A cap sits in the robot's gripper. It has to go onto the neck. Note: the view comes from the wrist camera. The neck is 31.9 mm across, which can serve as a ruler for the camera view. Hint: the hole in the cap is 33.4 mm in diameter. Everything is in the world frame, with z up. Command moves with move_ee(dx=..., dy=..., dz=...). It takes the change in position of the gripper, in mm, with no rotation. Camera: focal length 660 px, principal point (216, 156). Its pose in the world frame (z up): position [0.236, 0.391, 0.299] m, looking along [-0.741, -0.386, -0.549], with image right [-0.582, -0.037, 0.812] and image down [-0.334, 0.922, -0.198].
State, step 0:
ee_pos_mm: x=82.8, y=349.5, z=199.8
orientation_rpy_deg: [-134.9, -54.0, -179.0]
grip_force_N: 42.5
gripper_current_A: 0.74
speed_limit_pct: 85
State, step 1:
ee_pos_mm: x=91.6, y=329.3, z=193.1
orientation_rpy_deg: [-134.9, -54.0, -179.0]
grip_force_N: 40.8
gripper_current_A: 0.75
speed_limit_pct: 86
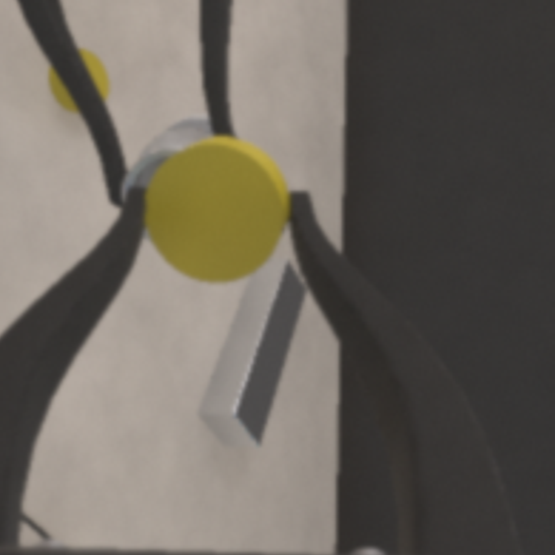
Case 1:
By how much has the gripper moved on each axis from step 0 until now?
x=8.8, y=-20.2, z=-6.7

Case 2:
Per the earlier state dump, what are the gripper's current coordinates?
x=91.6, y=329.3, z=193.1
